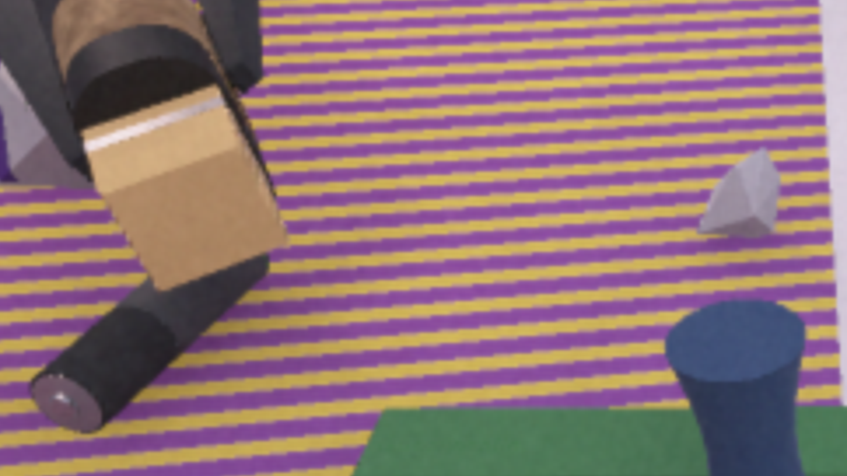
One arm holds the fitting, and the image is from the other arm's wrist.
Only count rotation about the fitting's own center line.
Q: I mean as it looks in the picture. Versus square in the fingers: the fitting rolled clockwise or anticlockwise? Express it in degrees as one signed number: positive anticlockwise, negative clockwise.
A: -13.4
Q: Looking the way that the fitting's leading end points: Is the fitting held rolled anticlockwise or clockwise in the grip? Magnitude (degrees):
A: Anticlockwise, 13.4°
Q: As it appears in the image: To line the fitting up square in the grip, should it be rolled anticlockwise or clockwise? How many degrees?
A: Anticlockwise, 13.4°
